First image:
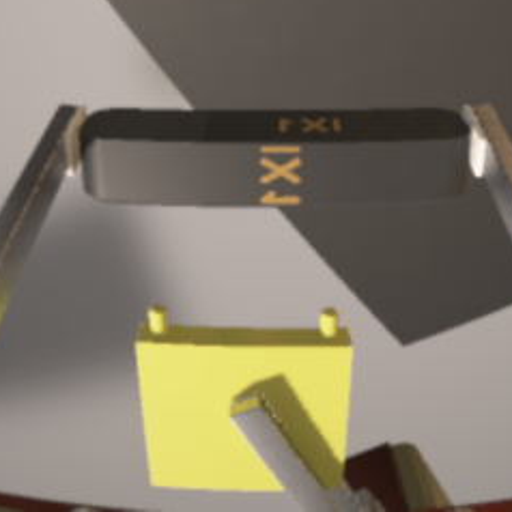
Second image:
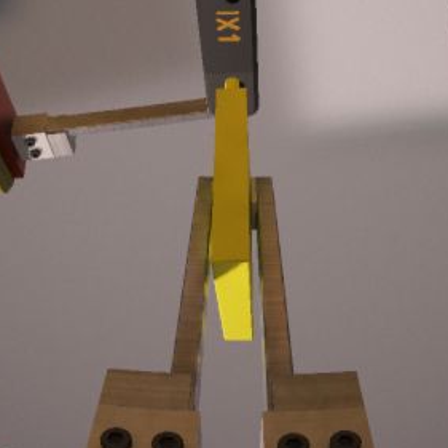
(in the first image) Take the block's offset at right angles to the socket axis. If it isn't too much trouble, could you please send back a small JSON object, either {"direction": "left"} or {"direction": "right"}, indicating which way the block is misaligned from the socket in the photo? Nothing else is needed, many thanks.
{"direction": "left"}
